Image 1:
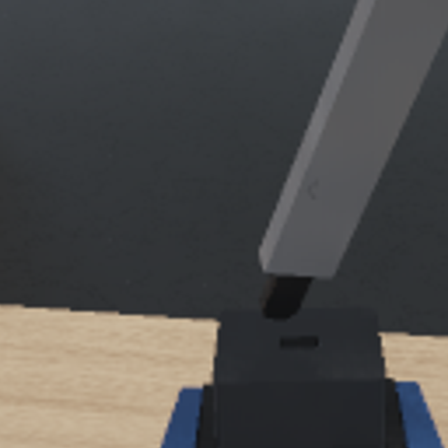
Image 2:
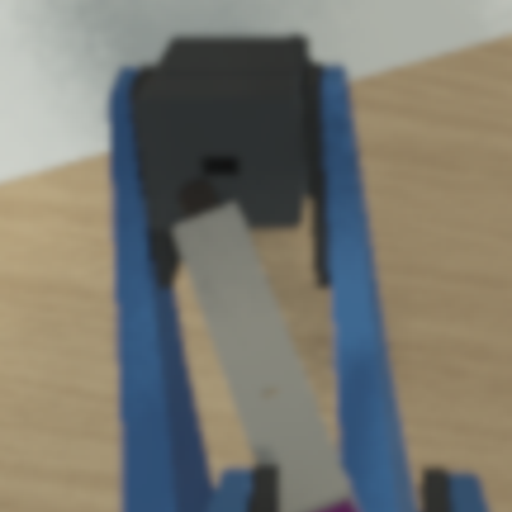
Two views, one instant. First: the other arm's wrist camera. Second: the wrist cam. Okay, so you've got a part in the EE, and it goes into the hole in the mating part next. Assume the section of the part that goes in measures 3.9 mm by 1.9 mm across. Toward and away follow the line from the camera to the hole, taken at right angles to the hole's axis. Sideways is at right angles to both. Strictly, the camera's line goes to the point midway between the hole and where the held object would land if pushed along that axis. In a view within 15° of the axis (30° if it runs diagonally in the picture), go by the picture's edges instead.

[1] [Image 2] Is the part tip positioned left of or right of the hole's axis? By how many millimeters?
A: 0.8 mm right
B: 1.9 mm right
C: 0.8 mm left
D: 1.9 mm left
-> D

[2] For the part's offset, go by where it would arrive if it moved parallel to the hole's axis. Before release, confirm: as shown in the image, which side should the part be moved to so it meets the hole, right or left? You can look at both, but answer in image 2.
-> Right

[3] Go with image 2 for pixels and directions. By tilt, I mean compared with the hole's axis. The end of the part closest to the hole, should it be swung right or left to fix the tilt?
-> It should be swung right.

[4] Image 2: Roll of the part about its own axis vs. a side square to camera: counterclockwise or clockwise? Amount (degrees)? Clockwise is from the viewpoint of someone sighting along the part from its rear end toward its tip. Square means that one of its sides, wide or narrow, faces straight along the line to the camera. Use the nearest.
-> Unclear from this view: somewhere between 26.0 deg clockwise and 8.0 deg counterclockwise. A closer look or another angle would help.

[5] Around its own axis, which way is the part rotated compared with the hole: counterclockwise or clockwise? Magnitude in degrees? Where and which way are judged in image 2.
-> Unclear from this view: somewhere between 7.0 deg clockwise and 27.0 deg counterclockwise. A closer look or another angle would help.

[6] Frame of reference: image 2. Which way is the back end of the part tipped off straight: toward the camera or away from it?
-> The back end is tipped away from the camera.

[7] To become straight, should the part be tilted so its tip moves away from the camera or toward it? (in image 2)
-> It should be tilted so its tip moves away from the camera.
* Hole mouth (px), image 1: (298, 342)
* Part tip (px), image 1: (274, 315)
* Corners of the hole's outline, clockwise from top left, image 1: (278, 337), (318, 336), (319, 347), (278, 348)
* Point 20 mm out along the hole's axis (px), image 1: (294, 158)
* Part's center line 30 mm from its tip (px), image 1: (382, 61)
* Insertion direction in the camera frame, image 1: [0.01, 0.87, 0.49]
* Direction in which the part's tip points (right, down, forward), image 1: [-0.33, 0.68, 0.66]
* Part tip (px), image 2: (193, 185)
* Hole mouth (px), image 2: (219, 165)
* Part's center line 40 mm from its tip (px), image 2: (293, 452)
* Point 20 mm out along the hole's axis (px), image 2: (193, 242)
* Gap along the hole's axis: 3.7 mm
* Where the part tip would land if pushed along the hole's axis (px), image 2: (198, 172)
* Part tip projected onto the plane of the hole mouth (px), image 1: (275, 346)
